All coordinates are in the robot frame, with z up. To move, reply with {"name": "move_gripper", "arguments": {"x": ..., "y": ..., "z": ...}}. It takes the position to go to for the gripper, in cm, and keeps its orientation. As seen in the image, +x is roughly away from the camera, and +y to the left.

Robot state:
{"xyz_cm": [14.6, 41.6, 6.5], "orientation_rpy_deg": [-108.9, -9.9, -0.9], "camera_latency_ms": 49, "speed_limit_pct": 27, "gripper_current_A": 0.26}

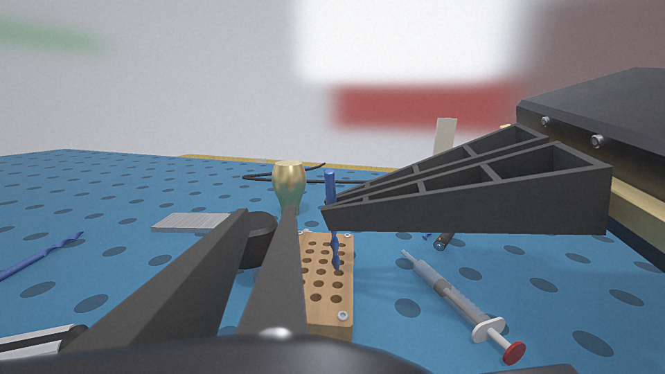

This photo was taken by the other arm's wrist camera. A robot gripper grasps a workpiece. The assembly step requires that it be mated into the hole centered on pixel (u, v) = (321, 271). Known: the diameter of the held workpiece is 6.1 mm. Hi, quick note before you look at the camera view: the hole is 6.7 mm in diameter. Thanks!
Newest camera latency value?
49 ms
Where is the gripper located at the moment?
[14.6, 41.6, 6.5]
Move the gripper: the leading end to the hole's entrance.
{"name": "move_gripper", "arguments": {"x": 14.1, "y": 42.6, "z": 6.4}}
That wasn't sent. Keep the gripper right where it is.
{"name": "move_gripper", "arguments": {"x": 14.6, "y": 41.6, "z": 6.5}}
